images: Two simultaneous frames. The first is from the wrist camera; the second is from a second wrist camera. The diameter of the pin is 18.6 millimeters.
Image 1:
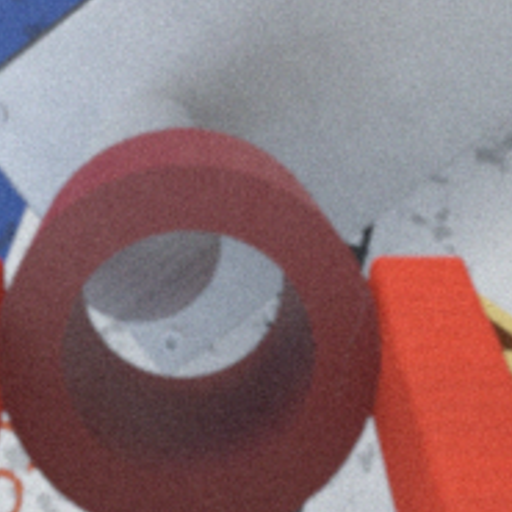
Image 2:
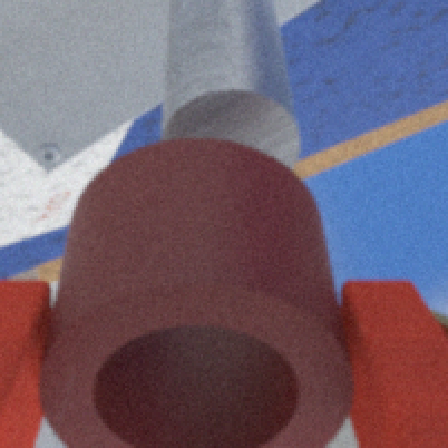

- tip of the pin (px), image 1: (138, 241)
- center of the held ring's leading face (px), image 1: (182, 278)
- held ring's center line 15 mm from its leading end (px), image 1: (187, 336)
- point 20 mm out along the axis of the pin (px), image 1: (133, 300)
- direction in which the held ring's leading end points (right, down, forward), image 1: [0.00, -0.06, 1.00]
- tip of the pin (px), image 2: (230, 147)
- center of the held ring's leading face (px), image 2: (196, 236)
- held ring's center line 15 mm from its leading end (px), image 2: (196, 356)
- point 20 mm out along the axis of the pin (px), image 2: (237, 269)
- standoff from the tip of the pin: 15 mm
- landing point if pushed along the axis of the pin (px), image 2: (196, 149)
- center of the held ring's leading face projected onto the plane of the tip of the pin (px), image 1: (179, 237)
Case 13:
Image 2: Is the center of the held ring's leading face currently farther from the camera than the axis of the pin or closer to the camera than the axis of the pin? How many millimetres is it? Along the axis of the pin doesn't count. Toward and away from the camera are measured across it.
0 mm
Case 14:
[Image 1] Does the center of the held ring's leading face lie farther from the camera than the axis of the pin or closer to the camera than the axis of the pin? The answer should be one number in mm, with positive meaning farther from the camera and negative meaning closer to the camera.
0
